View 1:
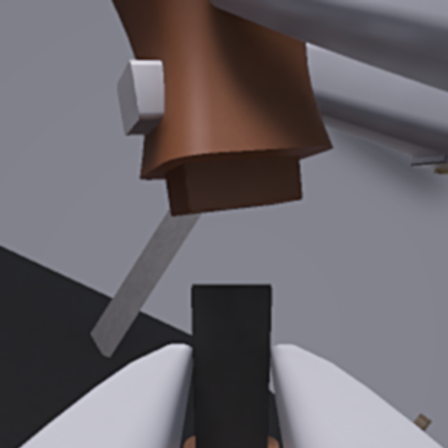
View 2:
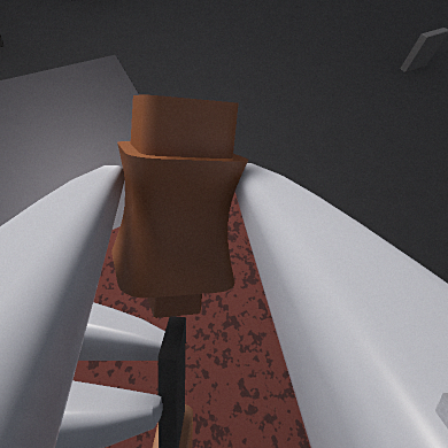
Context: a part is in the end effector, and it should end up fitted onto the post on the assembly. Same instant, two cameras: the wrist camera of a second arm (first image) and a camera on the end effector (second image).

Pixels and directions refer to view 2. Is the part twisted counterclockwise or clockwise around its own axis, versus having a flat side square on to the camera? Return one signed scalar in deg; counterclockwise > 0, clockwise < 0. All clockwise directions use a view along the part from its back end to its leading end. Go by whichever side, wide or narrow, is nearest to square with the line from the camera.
+16

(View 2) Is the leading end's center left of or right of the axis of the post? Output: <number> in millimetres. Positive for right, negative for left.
-1.8

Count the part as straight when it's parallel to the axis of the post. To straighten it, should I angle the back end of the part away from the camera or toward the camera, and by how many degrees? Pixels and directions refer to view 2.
Toward the camera, 6 degrees

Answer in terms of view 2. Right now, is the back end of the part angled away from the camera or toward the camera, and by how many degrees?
Away from the camera, 6 degrees

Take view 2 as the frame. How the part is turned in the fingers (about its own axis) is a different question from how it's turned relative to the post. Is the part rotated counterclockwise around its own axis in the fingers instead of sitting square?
yes

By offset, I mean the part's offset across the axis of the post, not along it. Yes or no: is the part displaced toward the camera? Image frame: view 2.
Yes

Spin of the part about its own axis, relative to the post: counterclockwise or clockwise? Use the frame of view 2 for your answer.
counterclockwise

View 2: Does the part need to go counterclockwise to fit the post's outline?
No

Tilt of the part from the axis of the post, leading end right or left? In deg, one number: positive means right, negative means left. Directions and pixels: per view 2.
-4

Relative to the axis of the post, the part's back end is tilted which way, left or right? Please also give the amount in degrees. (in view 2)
4° right
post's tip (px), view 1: [231, 286]
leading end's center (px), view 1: [236, 208]
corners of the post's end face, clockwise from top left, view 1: [192, 283], [270, 283], [272, 288], [190, 288]
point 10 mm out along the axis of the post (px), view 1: [231, 240]
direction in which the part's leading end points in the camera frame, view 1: [0.12, 0.96, 0.25]
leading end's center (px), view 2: [167, 291]
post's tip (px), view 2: [173, 336]
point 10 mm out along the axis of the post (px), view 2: [173, 308]
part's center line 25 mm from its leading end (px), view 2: [173, 209]
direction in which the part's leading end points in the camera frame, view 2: [-0.08, 0.98, 0.16]
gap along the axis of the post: 16.5 mm
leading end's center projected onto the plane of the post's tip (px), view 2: [167, 337]
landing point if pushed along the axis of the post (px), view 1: [236, 287]
